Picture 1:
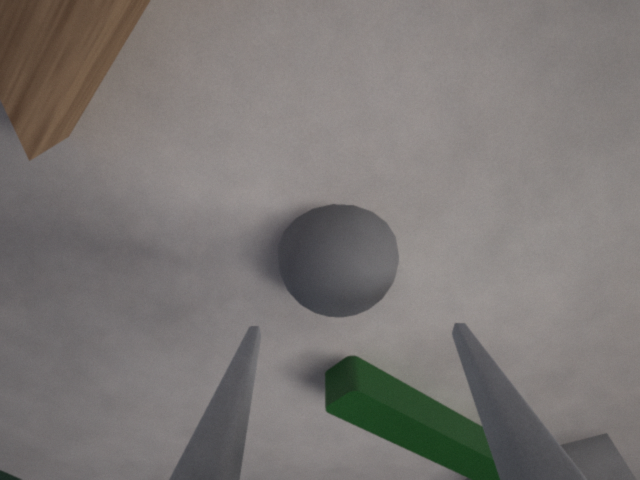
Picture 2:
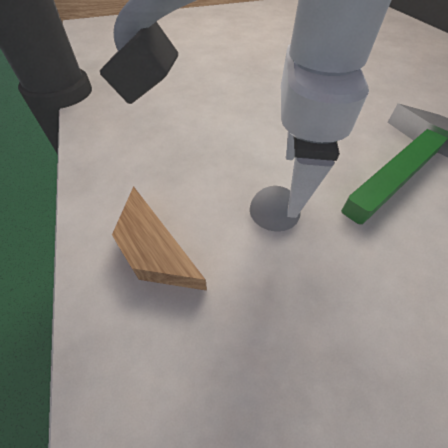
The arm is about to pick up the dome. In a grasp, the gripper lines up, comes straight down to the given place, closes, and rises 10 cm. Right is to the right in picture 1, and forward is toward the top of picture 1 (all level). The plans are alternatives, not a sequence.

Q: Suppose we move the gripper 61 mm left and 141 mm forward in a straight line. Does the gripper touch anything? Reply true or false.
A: false

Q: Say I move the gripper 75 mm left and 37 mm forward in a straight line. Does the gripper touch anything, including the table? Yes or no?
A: No

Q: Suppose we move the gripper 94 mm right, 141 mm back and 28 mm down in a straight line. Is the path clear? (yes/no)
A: no
